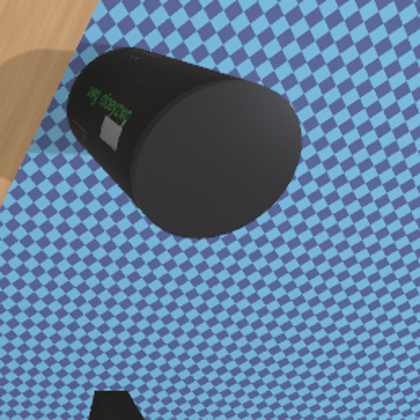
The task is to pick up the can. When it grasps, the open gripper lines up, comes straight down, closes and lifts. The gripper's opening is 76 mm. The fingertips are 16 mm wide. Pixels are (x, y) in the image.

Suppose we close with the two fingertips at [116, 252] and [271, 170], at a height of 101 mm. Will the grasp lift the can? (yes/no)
no
